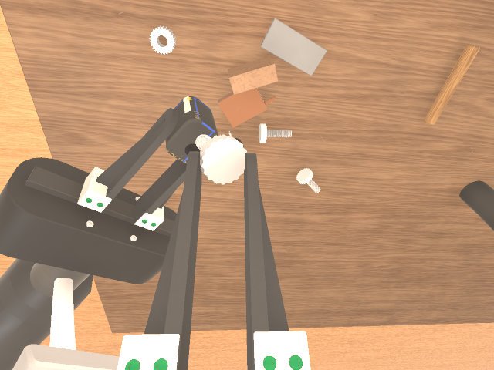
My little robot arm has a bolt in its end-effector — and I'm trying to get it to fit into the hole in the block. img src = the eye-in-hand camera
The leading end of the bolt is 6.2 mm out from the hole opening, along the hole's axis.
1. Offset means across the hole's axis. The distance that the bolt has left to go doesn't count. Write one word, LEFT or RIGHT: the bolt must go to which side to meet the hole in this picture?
LEFT

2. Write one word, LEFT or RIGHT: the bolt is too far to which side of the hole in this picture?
RIGHT

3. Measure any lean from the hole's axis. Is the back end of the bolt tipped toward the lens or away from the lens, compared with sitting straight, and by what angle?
Toward the lens, 17°

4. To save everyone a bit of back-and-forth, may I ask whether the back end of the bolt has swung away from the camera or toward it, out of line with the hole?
Toward

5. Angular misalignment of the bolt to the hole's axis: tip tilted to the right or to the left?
Left

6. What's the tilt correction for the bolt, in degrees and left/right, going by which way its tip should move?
12° right

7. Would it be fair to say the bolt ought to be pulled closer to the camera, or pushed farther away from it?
pushed

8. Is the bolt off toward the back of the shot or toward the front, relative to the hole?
Toward the front

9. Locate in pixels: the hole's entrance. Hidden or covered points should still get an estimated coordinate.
(193, 150)

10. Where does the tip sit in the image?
(203, 142)

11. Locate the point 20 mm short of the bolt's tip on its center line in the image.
(213, 150)

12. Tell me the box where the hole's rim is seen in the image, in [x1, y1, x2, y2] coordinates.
[184, 143, 201, 157]

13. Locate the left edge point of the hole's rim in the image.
(184, 151)

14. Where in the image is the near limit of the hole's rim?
(191, 143)

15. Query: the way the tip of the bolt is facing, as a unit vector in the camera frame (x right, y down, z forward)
[-0.41, -0.37, 0.83]

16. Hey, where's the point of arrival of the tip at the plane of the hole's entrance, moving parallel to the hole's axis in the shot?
(202, 136)

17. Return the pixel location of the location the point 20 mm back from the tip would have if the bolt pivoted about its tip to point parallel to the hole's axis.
(207, 161)

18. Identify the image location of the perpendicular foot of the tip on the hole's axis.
(194, 156)
